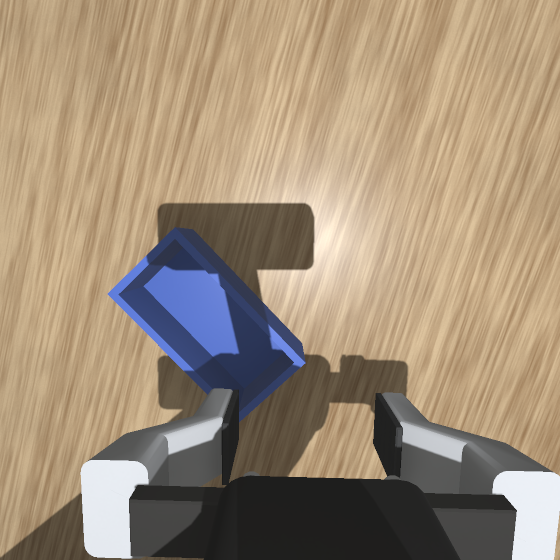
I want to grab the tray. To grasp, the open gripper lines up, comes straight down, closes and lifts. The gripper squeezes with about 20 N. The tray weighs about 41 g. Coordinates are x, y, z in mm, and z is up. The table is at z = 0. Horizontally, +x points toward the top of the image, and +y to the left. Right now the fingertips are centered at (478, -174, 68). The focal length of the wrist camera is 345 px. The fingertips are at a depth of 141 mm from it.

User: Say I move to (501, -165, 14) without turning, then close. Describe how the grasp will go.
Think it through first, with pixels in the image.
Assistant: Open fingertips: (234, 326) and (333, 328)
Their height above the table: 14 mm
Way in: clear.
The fingers overlap it by 20 mm from their tips.
Width at the pads: 26 mm
Once gripped, the pads press on it head-on.
Weight: about 41 g
Center of mass: (215, 319), 34 mm horizontally from the middle of where it's gripped
The pads can hold that.
Answer: It's held firmly, and lifts cleanly.

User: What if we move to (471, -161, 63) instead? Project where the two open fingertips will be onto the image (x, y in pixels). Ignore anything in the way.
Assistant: (211, 424) and (341, 427)

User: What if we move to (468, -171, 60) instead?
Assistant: (236, 427) and (363, 431)
